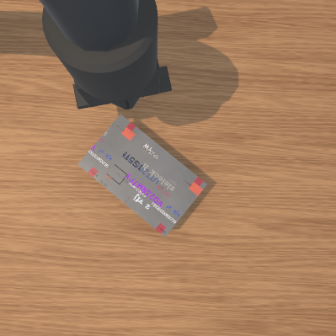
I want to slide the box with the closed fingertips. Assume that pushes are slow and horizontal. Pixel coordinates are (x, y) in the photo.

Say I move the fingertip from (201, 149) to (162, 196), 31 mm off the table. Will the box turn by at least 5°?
Yes.
